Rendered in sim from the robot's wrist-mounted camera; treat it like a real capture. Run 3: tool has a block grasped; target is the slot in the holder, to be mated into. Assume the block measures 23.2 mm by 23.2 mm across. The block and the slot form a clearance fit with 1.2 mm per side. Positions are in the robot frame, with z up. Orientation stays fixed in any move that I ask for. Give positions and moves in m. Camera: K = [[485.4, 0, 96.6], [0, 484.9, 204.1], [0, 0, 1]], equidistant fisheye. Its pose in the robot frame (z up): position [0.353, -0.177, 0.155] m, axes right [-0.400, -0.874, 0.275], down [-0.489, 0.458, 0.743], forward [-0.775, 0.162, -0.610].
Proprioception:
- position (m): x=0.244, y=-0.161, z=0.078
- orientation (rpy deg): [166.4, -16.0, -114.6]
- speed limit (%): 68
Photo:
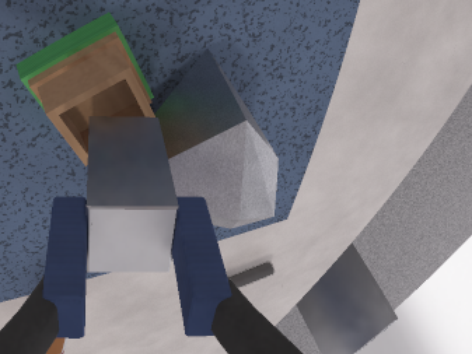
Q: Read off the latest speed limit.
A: 68%
